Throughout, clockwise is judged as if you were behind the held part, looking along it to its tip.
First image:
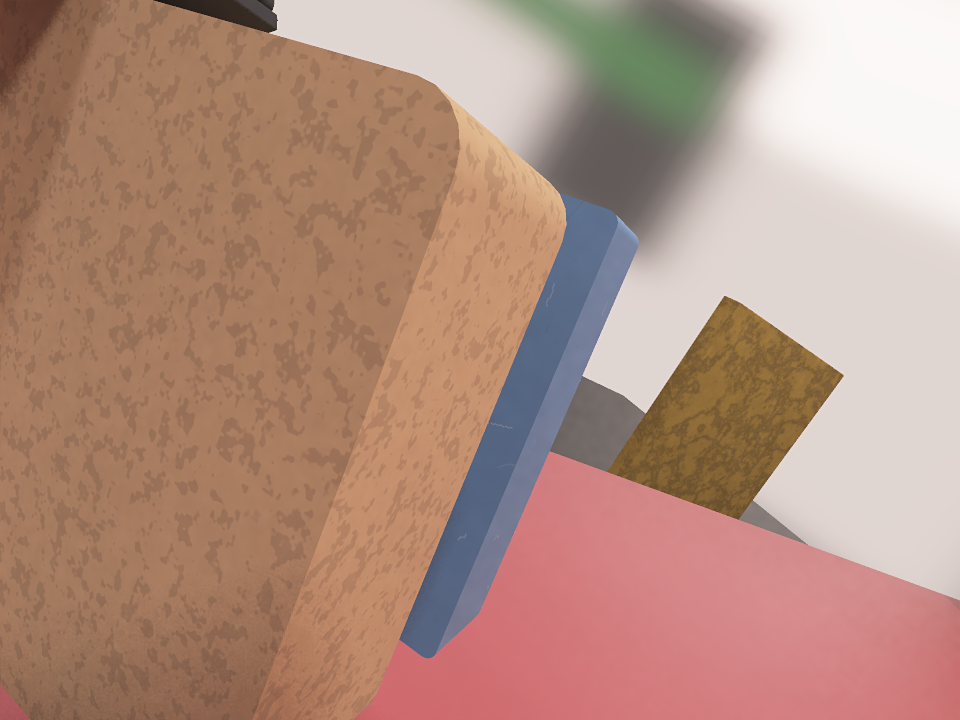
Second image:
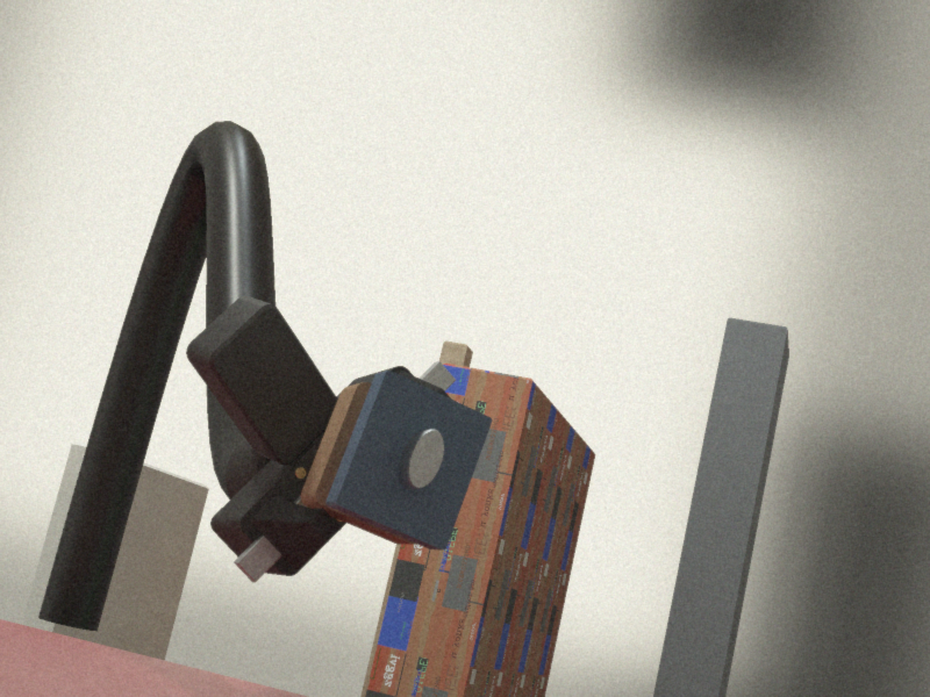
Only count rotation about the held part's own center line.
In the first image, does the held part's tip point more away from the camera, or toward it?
Away

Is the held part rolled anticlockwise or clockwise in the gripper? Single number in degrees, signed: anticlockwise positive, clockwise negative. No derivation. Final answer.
-24
